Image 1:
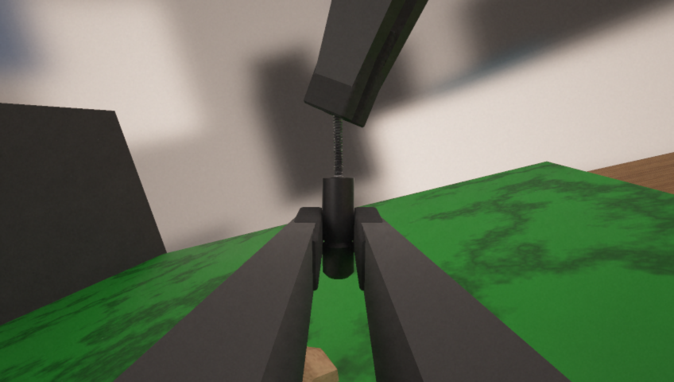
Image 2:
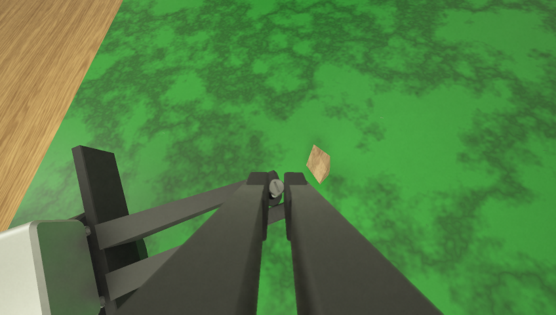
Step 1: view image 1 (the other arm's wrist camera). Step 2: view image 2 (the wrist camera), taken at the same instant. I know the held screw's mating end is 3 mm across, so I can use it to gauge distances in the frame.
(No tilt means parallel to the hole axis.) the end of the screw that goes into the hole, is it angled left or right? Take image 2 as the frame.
left
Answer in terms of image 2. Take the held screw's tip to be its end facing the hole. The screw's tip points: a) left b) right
a
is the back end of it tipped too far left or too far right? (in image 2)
right
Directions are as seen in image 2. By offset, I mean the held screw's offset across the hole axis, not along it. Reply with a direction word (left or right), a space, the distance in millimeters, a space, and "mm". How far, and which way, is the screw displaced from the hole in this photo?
right 1.4 mm
